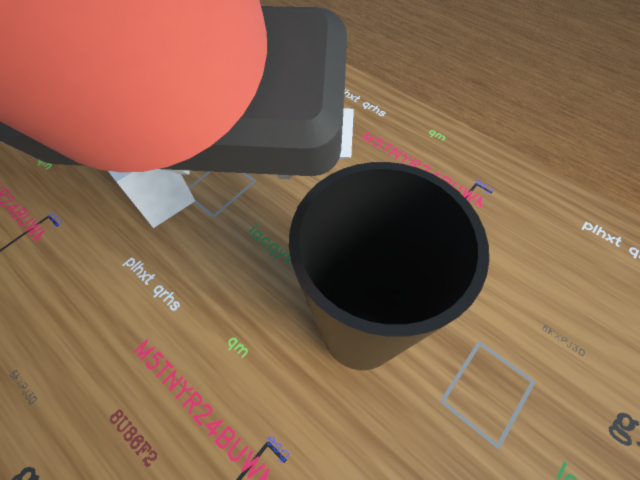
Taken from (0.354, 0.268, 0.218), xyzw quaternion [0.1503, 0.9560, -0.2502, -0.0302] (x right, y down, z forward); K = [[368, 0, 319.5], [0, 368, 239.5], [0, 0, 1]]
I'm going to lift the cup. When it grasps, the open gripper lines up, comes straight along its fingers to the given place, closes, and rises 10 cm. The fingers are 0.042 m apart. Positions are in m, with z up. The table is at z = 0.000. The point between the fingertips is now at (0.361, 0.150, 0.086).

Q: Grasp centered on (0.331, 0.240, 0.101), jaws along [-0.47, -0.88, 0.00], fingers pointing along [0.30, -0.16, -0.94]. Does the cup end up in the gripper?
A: Yes
